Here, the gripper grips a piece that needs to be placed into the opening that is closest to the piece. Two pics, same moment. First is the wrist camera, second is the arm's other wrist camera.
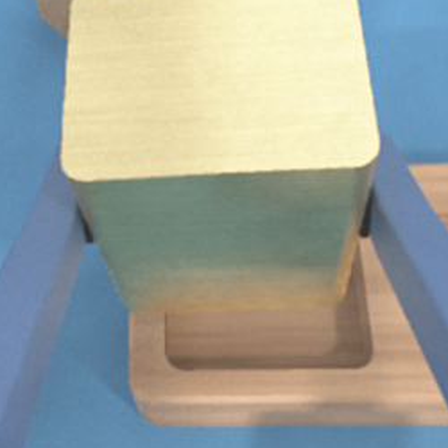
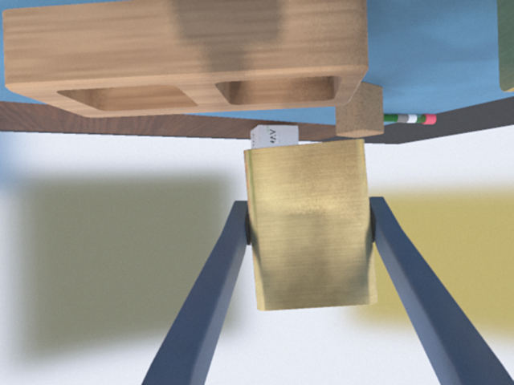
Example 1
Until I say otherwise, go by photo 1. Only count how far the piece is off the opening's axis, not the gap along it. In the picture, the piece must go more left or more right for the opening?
More right

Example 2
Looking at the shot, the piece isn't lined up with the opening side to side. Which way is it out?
Left

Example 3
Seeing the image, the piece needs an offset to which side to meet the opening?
The right

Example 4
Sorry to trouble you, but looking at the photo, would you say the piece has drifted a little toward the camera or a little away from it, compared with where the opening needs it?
away

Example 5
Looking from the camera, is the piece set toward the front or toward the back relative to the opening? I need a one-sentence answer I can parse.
It is set toward the back.

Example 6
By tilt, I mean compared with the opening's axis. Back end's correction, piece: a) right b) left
a
